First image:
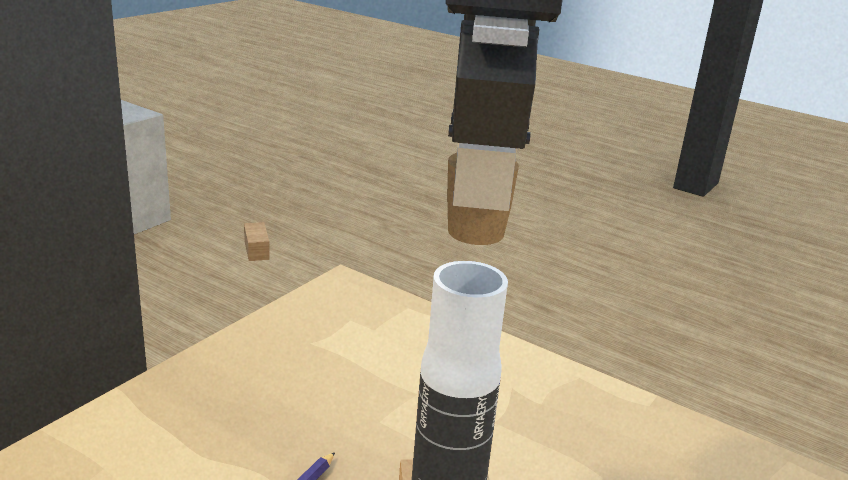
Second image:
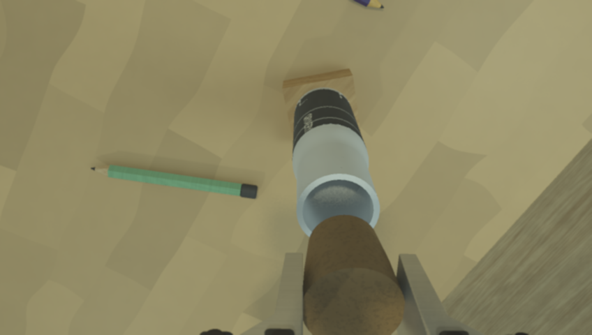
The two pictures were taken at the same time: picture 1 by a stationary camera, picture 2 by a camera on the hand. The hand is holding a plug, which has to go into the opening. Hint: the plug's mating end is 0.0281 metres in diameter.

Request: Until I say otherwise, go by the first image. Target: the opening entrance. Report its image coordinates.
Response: (470, 278)
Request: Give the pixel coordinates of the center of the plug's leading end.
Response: (476, 232)
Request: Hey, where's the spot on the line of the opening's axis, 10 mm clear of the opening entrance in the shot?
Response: (472, 258)
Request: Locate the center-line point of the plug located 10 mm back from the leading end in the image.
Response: (478, 211)
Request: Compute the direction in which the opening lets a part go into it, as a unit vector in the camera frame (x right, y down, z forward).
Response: [-0.07, 0.89, 0.44]
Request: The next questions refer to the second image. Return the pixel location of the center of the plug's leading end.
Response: (342, 244)
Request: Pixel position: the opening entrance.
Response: (338, 211)
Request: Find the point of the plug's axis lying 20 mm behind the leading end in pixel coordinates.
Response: (348, 281)
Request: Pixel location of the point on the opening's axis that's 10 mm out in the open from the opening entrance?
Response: (340, 224)
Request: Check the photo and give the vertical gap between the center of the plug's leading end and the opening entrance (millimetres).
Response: 23.1
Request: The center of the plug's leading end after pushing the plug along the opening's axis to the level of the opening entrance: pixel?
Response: (337, 211)
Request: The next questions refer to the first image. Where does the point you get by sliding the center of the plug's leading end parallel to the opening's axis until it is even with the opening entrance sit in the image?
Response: (471, 278)
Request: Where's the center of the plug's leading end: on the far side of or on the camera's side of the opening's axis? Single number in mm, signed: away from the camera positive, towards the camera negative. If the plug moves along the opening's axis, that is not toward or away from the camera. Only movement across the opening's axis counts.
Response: -0.1
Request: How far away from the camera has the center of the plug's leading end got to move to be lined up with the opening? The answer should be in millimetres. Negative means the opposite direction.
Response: 0.1
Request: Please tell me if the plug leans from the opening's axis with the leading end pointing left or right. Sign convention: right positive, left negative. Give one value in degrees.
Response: 0.1
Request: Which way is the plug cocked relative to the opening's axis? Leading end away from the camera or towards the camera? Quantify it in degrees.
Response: 0.1 deg away
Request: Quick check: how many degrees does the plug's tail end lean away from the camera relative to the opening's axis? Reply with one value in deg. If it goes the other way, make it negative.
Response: -0.1
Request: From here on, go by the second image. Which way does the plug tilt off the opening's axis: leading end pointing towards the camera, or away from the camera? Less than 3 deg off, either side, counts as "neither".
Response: neither
